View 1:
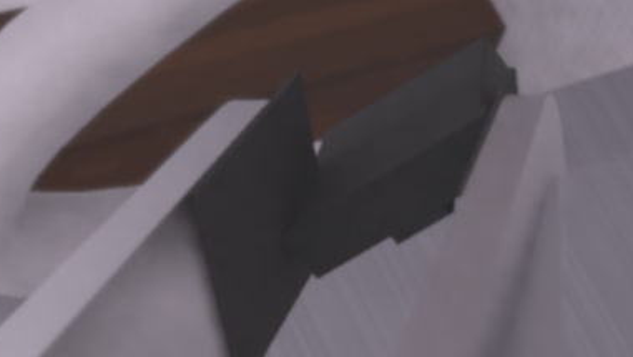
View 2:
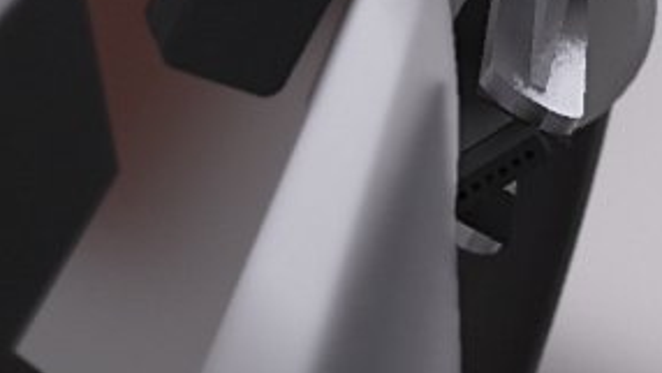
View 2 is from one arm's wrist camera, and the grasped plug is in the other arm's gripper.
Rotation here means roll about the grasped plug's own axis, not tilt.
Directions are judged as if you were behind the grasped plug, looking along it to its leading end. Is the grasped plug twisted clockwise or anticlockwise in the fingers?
Anticlockwise

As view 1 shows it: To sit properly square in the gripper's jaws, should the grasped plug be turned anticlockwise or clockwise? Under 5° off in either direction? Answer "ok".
Clockwise
